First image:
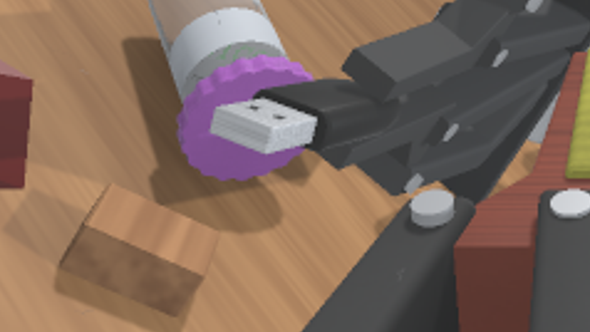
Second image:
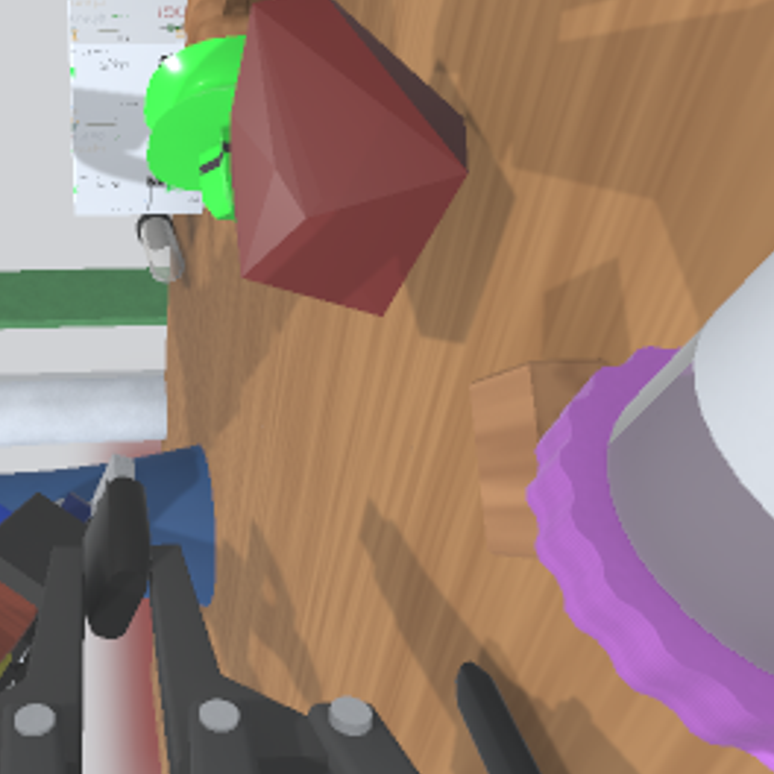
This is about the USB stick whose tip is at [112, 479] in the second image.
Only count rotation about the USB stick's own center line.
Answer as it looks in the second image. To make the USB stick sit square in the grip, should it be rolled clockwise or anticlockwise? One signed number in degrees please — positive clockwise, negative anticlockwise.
-21
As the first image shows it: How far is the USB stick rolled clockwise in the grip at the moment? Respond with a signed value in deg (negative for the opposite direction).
-21
